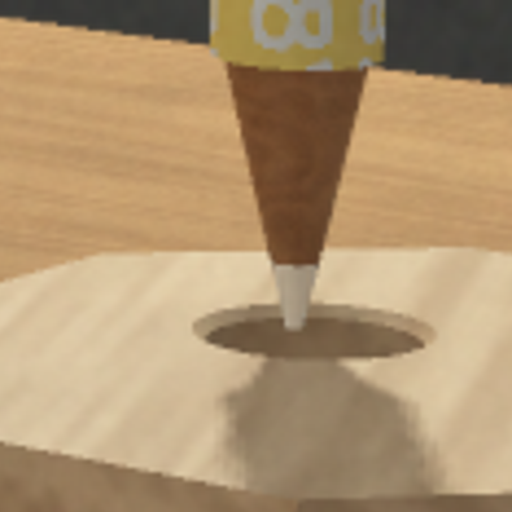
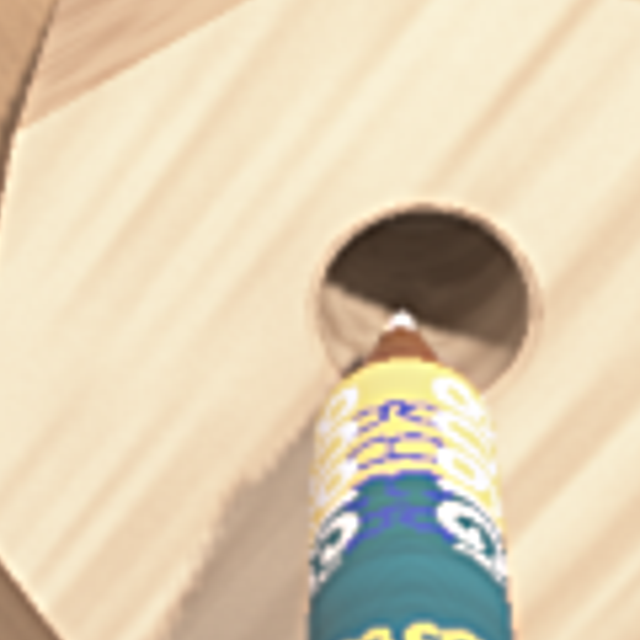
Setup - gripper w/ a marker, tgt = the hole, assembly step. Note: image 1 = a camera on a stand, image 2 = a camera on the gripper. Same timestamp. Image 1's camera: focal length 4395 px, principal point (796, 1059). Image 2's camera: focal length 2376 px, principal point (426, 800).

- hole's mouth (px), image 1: (314, 331)
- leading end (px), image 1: (294, 327)
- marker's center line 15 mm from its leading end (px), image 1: (295, 161)
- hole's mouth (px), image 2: (423, 317)
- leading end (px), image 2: (400, 320)
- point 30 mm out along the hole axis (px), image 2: (431, 470)
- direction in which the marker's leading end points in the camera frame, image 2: [-0.02, -0.59, 0.81]
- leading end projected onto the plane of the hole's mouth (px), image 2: (400, 318)
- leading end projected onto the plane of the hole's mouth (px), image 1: (294, 333)

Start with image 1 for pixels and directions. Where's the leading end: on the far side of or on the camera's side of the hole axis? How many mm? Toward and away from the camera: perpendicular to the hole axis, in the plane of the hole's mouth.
1 mm to the camera's side

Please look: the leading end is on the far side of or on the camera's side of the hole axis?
camera's side

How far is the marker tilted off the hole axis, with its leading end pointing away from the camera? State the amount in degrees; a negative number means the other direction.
0

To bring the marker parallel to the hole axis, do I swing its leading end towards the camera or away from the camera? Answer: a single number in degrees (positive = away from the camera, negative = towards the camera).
0

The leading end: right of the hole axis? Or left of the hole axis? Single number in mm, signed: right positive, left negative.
-2
